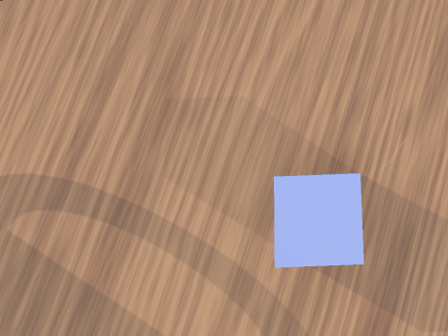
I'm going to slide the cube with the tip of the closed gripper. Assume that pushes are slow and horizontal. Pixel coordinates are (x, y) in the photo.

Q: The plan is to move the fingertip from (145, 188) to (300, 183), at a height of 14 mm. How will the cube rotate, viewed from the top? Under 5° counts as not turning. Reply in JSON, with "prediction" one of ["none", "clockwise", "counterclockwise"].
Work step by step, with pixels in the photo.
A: In the photo, it goes mostly right.
The center of mass is at (320, 215).
The push's line passes above the center of mass.
Pushing right, above the center of mass, turns it clockwise.
Answer: {"prediction": "clockwise"}
